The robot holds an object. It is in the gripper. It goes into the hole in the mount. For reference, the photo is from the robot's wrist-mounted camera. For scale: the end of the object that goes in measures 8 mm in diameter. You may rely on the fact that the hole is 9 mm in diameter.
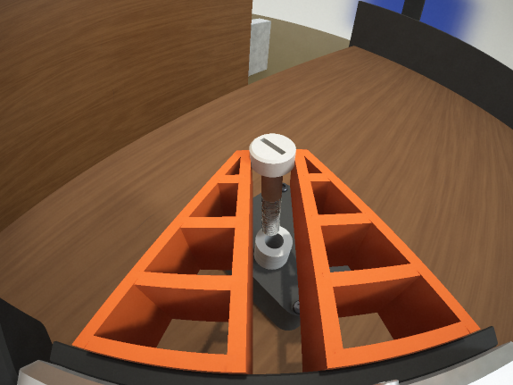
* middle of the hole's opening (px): (274, 240)
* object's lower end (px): (270, 229)
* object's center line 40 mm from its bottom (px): (272, 164)
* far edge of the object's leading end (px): (272, 222)
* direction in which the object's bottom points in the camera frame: [0.02, 0.68, 0.73]
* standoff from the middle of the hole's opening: 4.6 mm
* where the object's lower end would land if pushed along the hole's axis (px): (269, 234)
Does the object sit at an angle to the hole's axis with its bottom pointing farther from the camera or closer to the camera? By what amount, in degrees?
farther, 1.2 degrees
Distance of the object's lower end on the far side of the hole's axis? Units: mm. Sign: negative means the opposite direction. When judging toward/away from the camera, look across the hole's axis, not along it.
2.7
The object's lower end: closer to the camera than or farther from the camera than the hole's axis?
farther
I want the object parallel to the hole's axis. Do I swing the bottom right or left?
left
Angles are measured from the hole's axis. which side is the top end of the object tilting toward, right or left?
left
